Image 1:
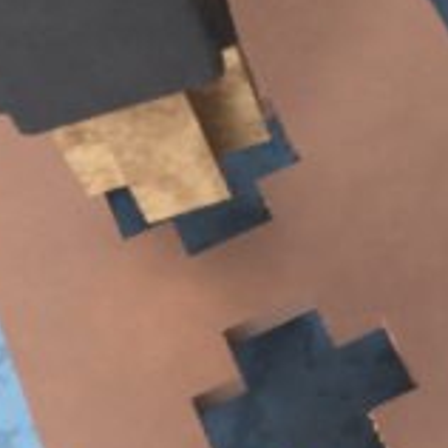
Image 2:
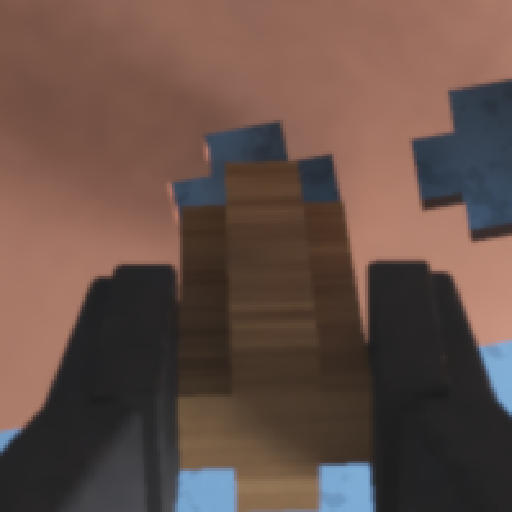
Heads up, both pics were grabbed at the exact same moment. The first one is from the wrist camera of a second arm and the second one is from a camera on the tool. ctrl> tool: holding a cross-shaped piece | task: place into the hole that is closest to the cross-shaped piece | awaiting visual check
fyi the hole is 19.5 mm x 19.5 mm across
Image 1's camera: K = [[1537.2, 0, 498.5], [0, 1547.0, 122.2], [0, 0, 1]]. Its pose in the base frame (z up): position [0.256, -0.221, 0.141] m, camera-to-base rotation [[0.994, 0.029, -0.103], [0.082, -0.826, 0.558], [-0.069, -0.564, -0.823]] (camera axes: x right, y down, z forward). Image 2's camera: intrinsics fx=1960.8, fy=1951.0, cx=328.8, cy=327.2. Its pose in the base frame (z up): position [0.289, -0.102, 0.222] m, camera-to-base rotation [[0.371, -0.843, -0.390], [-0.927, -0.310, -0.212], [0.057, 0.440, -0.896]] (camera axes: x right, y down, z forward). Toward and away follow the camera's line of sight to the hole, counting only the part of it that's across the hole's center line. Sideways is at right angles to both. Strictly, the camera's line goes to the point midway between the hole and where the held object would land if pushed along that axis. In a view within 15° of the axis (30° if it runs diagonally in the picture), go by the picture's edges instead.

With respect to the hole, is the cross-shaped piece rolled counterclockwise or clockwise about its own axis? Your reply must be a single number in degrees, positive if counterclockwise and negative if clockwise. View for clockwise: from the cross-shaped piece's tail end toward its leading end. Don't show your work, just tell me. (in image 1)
-9

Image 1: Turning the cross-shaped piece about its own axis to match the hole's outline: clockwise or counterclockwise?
Counterclockwise
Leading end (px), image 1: (172, 135)
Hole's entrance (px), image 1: (198, 166)
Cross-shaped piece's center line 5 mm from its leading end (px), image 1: (158, 106)
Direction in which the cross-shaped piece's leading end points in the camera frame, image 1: [0.09, 0.56, 0.83]
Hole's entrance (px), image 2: (257, 204)
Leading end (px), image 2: (263, 236)
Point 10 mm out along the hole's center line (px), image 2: (259, 238)
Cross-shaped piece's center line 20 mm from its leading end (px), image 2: (268, 315)
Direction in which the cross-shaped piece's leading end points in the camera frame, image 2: [-0.06, -0.46, 0.89]
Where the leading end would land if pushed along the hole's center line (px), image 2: (261, 212)
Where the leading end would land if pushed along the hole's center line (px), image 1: (189, 173)
